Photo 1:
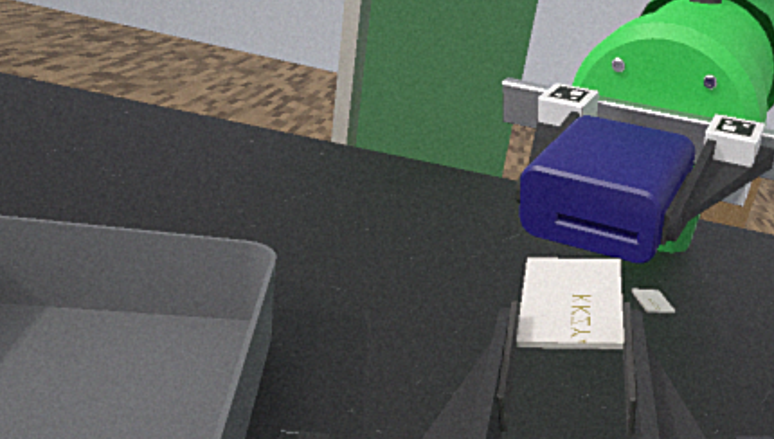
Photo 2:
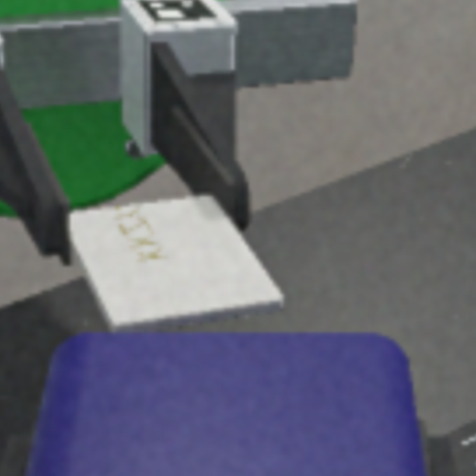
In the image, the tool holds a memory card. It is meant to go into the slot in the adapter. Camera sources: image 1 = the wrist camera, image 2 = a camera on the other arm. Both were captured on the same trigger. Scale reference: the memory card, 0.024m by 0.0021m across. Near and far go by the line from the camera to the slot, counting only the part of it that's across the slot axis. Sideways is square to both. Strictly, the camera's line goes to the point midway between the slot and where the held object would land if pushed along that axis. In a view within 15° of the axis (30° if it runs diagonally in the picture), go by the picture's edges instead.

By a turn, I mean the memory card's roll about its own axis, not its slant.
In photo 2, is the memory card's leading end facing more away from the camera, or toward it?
toward
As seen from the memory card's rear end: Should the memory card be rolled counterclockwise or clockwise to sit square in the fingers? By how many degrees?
0°
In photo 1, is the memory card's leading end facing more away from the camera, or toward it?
away
